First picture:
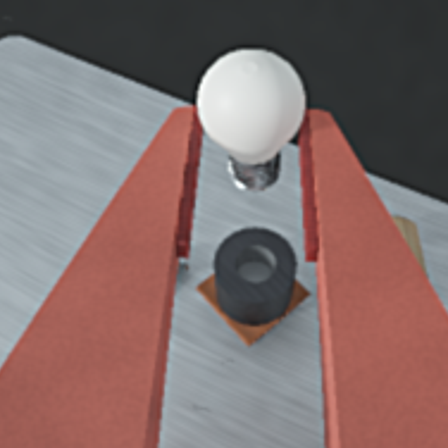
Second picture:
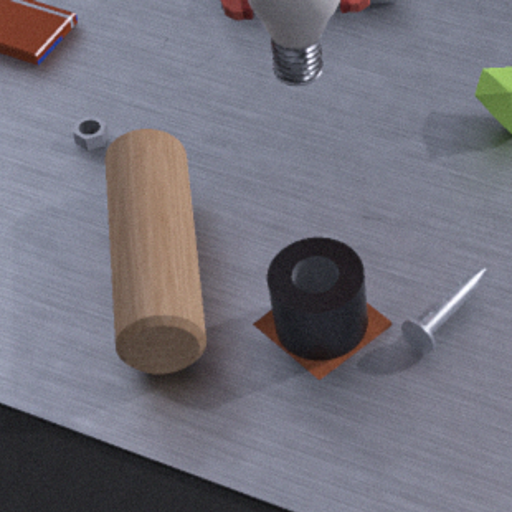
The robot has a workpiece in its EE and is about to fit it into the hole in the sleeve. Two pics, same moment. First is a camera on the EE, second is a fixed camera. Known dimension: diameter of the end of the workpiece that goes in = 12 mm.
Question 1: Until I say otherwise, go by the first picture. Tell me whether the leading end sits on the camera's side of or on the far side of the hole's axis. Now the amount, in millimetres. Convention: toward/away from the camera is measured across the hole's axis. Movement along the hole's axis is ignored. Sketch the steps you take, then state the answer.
The first picture: leading end at (255, 170), hole at (255, 263)
The second picture: leading end at (298, 70), hole at (315, 274)
Let g be the gap along the axis, d the offset away from the first picture's camera, and s the offset to the right in the first picture
s ≈ -1.2 mm
In the first picture it looks 21.4 mm out along the axis: 0.42 g + 0.91 d + 0.01 s = 21.4
In the second picture it looks 48.1 mm out along the axis: 0.63 g - 0.77 d + 0.08 s = 48.1
Solving: g = 67.3 mm, d = -7.5 mm
Final answer: Camera's side, 7.5 mm
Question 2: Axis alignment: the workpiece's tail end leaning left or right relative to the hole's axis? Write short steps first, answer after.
Leading end at (255, 170)
30 mm back along its center line: (250, 88)
If it were straight, that would be at (258, 89)
The difference has a component of 8.1 px left
At about 5.06 px/mm, that's 8.1 / 5.06 = 1.6 mm
Its tail end leans asin(1.6 / 30) = 3° that way, so its leading end points right
Final answer: Left
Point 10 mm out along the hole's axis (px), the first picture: (256, 249)
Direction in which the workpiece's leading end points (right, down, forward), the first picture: [0.04, 0.63, 0.77]
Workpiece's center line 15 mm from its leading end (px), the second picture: (295, 20)
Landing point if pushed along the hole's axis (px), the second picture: (319, 252)
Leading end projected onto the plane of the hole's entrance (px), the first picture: (250, 285)
